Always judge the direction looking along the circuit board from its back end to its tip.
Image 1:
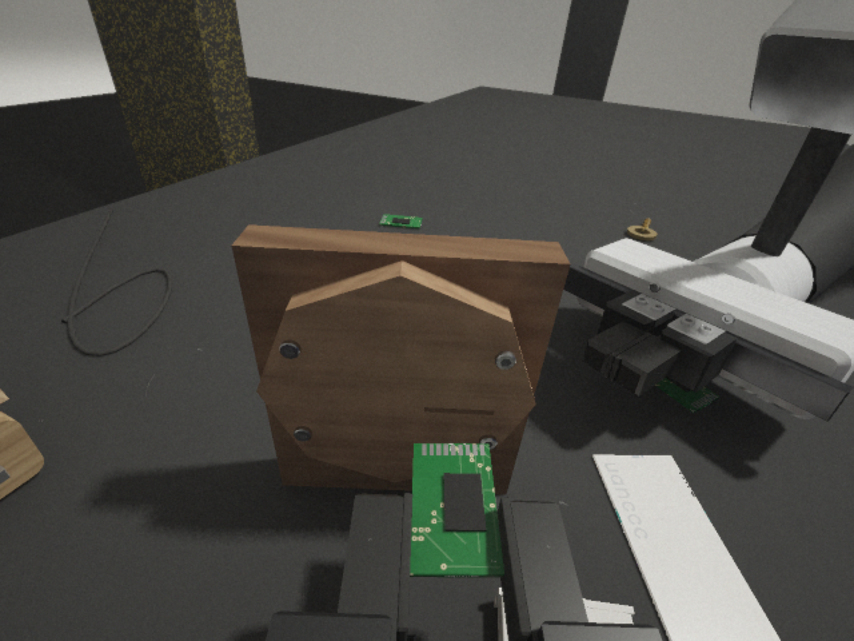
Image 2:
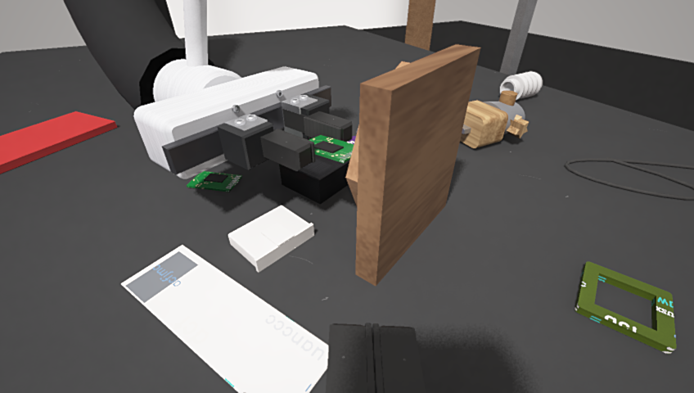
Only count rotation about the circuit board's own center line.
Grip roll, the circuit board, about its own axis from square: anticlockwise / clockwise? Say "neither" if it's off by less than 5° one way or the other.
neither

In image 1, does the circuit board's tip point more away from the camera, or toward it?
away
